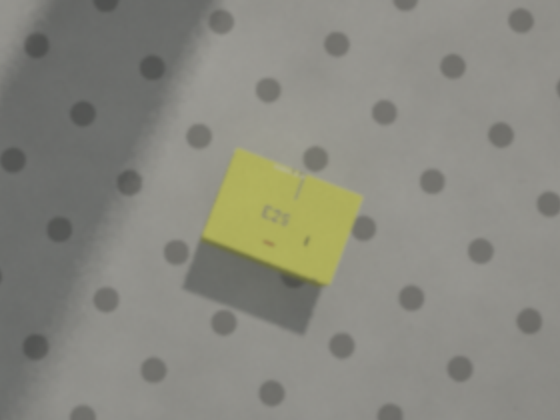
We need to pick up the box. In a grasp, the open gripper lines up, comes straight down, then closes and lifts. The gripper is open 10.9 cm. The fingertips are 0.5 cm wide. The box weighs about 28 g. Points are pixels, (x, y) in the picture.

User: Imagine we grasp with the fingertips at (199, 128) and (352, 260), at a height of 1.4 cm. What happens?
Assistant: It's held firmly, and lifts cleanly.
